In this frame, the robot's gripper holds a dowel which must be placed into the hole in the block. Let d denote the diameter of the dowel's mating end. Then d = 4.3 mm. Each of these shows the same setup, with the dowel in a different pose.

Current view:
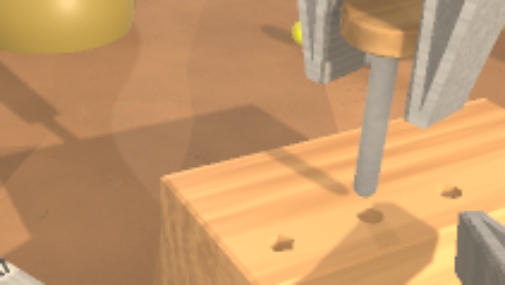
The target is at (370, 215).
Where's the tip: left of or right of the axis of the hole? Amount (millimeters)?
left, 1.7 mm

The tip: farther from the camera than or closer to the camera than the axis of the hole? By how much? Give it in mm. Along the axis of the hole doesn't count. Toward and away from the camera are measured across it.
farther, 3.6 mm

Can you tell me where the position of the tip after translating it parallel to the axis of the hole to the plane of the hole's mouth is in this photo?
(362, 203)

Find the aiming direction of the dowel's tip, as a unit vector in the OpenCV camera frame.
[-0.04, 0.80, 0.60]

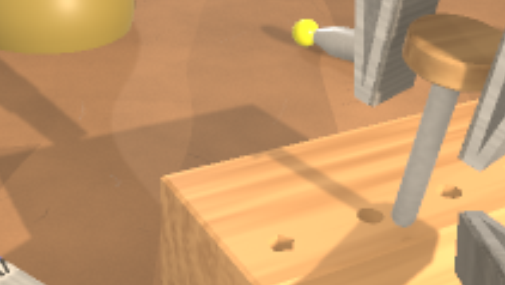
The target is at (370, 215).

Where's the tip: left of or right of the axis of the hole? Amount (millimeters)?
right, 5.5 mm

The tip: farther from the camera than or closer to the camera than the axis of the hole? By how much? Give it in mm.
closer, 2.5 mm

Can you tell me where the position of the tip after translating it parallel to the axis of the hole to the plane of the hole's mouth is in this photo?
(400, 228)

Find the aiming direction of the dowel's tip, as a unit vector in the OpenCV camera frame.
[-0.12, 0.78, 0.61]

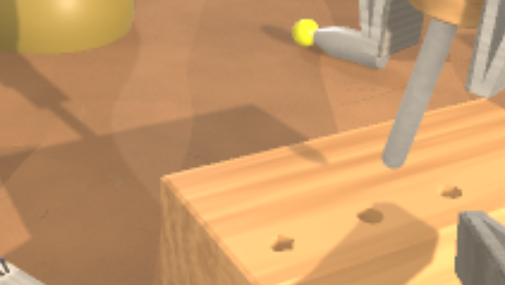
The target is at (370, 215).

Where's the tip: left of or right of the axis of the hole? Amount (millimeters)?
right, 2.1 mm

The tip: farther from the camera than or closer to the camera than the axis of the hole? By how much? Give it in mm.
farther, 6.1 mm

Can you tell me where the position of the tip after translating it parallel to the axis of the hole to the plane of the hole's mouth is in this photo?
(384, 199)

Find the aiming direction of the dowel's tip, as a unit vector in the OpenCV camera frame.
[-0.19, 0.78, 0.60]

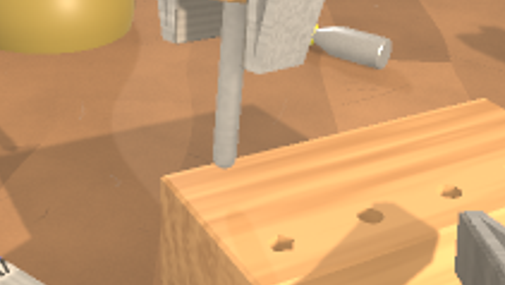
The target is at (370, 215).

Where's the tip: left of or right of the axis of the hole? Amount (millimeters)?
left, 27.1 mm

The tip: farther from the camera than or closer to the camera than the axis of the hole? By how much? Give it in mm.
farther, 5.5 mm

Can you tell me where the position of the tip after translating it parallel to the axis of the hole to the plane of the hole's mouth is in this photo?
(223, 185)

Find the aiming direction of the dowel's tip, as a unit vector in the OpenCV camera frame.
[-0.09, 0.91, 0.41]

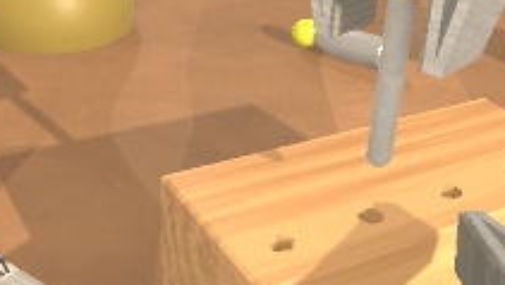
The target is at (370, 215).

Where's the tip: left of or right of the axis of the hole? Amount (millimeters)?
left, 0.1 mm

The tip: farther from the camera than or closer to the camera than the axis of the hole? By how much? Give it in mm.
closer, 0.2 mm

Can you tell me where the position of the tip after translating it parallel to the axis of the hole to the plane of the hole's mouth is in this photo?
(369, 216)

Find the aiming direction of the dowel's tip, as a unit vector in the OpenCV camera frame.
[-0.05, 0.86, 0.51]

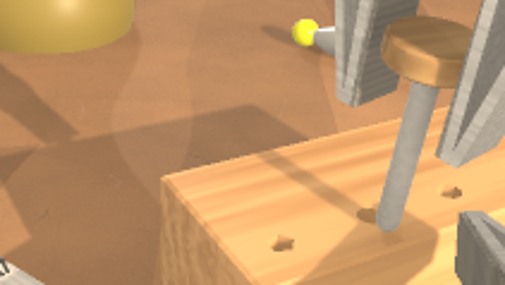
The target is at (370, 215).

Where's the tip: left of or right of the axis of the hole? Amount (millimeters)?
right, 2.9 mm

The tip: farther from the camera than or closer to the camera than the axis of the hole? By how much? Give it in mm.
closer, 3.6 mm

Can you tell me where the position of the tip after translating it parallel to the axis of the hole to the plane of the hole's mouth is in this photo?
(385, 229)

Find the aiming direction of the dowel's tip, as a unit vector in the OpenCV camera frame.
[-0.12, 0.82, 0.57]
